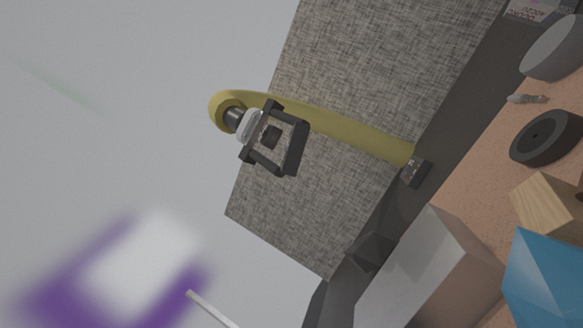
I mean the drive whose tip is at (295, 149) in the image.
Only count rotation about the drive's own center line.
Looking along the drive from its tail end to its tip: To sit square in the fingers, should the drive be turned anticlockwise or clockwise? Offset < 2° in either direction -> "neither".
Anticlockwise
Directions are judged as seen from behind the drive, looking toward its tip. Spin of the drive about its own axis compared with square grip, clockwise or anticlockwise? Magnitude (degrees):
11° clockwise
